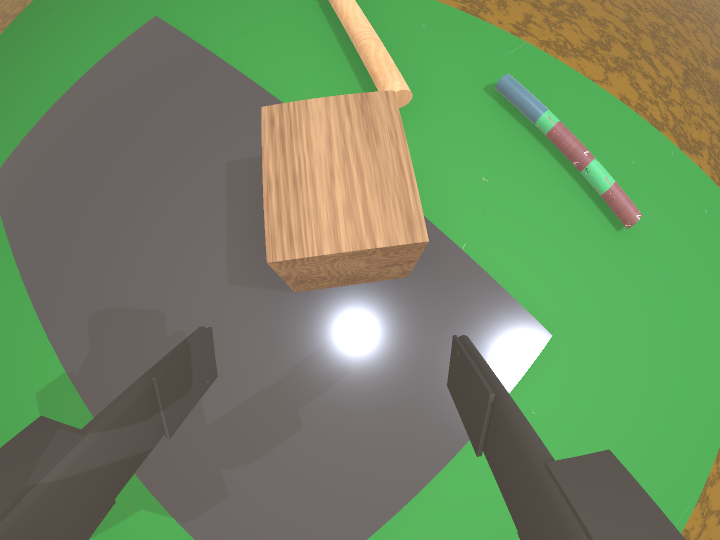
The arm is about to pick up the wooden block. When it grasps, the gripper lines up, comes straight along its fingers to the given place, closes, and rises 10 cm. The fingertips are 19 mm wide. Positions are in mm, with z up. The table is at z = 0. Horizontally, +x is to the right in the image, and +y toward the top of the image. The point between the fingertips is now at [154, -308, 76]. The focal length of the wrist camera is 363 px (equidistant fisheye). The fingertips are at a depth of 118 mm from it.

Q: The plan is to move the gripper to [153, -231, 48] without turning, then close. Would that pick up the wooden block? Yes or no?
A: Yes

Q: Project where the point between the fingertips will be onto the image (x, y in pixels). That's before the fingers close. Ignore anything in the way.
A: [334, 185]

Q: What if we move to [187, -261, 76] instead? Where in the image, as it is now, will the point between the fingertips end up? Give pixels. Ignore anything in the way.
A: [422, 224]

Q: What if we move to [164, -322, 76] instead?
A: [358, 400]

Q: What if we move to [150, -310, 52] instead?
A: [322, 364]

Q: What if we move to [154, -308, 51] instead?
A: [334, 359]

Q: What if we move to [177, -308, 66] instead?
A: [396, 358]

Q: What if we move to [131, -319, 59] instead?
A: [271, 384]

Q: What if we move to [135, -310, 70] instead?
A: [277, 363]

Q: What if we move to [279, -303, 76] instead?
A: [636, 329]
